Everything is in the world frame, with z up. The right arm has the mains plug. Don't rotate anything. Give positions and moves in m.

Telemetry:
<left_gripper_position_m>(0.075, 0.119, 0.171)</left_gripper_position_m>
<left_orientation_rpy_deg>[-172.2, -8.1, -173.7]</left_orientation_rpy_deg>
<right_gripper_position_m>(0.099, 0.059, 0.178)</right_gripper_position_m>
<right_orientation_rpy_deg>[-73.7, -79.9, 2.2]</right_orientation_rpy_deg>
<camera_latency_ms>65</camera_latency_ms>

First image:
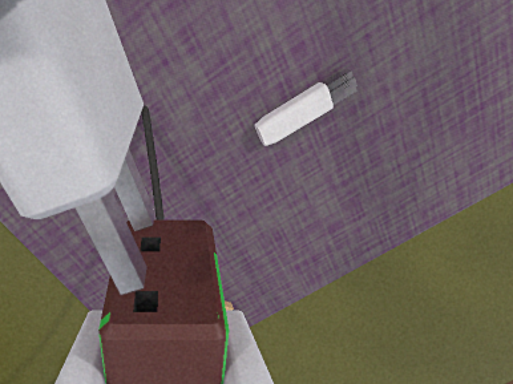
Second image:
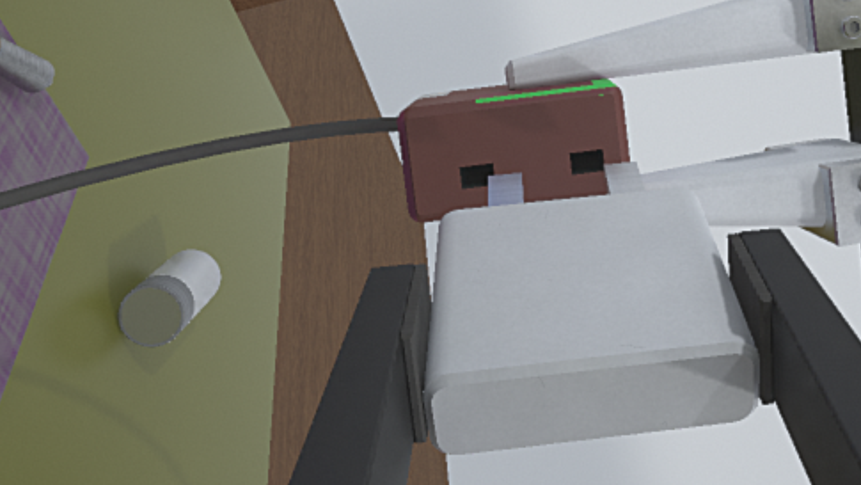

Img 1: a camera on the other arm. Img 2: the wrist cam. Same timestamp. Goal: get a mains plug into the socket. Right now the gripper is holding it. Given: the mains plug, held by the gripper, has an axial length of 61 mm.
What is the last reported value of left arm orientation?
[-172.2, -8.1, -173.7]
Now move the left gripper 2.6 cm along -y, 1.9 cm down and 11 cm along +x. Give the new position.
(0.185, 0.093, 0.152)
